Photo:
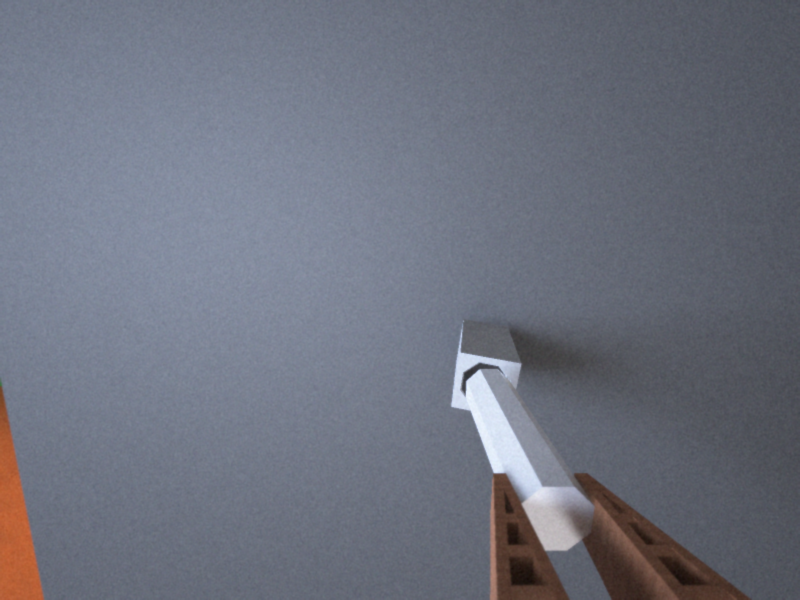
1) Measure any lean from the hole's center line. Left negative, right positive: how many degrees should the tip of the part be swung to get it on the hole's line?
11°
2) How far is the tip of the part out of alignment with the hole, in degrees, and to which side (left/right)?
11 degrees, left
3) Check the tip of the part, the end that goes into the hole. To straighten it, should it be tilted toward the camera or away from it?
Away from it
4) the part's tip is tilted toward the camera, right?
yes
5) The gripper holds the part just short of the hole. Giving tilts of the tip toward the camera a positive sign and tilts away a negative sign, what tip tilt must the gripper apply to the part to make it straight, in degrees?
-3°
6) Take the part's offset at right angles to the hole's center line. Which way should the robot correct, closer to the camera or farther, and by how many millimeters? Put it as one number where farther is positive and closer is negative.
+5.2 mm
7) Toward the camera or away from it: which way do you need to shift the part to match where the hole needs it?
Away
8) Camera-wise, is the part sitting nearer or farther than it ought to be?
nearer
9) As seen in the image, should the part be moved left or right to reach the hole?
Left
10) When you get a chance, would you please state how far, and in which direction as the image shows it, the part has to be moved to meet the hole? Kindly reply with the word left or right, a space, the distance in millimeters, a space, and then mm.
left 0.9 mm
